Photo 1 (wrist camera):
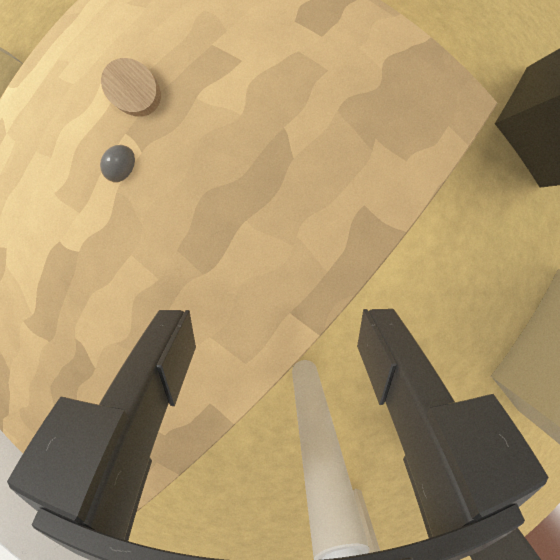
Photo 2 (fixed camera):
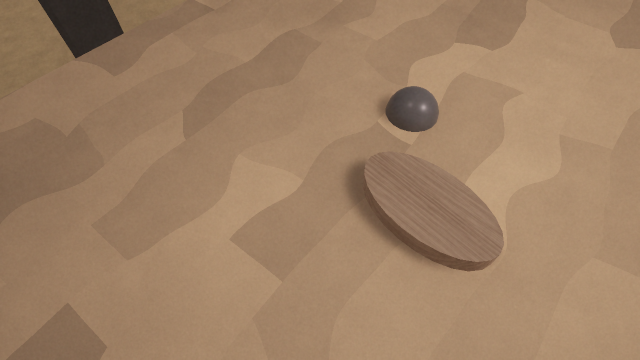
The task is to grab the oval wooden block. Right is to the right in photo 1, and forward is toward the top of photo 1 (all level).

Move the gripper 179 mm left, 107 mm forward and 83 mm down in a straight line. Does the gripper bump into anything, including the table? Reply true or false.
false
